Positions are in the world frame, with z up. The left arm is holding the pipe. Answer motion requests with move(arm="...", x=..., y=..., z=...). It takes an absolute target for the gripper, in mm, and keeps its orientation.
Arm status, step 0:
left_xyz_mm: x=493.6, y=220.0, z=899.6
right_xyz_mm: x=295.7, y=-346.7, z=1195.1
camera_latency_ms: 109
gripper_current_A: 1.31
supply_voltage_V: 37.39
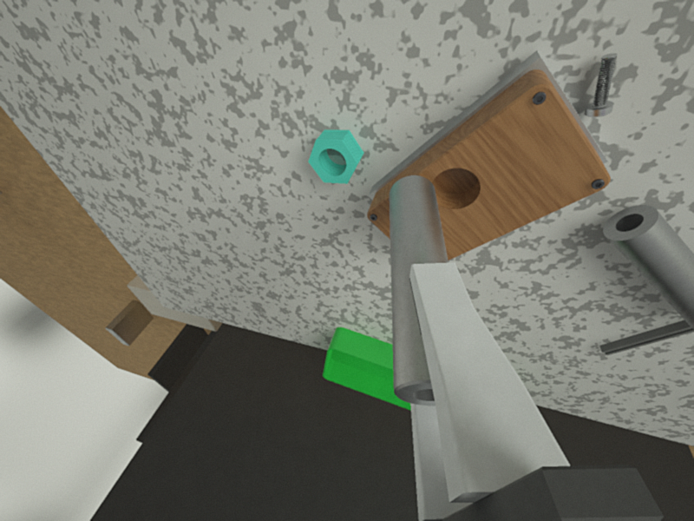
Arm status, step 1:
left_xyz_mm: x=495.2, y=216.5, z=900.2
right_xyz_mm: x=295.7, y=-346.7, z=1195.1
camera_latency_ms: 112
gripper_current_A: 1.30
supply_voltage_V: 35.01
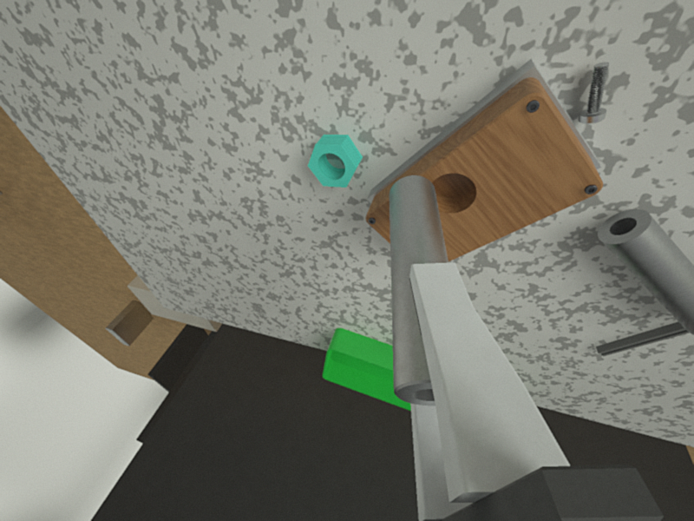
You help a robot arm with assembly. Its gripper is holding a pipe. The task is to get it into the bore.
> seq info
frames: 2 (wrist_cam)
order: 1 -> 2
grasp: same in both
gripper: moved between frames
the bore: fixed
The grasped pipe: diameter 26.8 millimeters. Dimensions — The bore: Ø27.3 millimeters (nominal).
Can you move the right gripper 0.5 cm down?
move(arm="right", x=295.7, y=-346.7, z=1190.1)

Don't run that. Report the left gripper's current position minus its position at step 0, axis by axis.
x=1.6, y=-3.5, z=0.6
